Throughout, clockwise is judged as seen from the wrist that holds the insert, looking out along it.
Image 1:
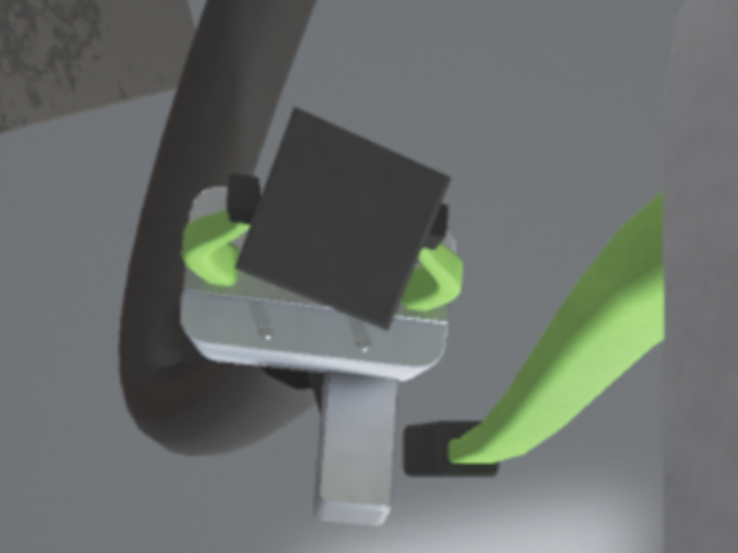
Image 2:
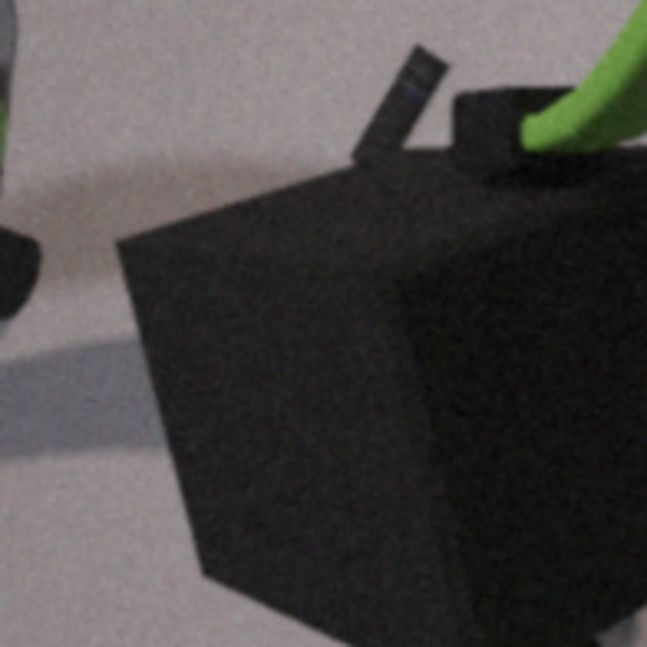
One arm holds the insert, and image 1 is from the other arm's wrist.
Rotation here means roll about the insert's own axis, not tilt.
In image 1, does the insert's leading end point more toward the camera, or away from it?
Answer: Toward
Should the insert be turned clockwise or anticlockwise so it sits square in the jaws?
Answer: Clockwise
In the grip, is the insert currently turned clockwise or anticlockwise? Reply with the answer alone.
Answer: Anticlockwise
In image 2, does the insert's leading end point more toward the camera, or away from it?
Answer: Away
